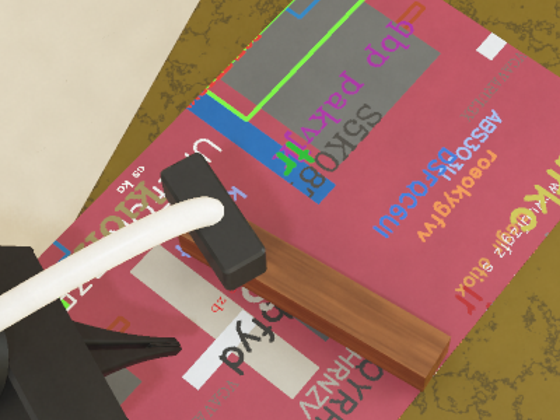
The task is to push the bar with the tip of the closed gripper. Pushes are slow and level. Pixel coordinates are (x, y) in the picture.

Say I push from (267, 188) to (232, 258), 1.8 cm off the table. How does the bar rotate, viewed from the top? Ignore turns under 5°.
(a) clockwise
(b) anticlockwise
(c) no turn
b
